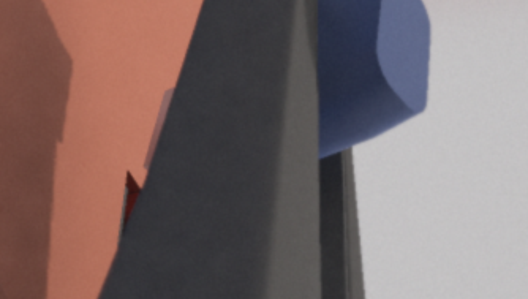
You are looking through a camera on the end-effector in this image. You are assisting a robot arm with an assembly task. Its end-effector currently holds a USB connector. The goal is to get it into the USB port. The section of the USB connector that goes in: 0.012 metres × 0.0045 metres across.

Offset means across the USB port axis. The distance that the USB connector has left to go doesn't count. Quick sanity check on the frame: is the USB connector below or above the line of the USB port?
Above
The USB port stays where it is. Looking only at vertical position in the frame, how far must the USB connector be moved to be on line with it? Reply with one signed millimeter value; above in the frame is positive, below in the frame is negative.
-8.7 mm
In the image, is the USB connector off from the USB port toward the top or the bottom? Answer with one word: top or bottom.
top
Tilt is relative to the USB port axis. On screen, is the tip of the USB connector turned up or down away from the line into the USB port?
down
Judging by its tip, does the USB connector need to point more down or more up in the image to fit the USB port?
up
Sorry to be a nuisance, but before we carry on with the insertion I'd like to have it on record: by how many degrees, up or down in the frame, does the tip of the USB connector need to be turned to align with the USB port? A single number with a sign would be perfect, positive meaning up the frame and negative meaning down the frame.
+8°
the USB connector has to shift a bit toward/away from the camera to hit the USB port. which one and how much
away, 7.7 mm
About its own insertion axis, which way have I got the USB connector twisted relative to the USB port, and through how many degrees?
Clockwise, through 3 degrees.
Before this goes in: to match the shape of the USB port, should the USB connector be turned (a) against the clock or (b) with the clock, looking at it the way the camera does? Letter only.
a
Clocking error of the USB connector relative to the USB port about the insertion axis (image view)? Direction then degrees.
CW 3 deg
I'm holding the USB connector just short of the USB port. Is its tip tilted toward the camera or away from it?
Away from the camera.
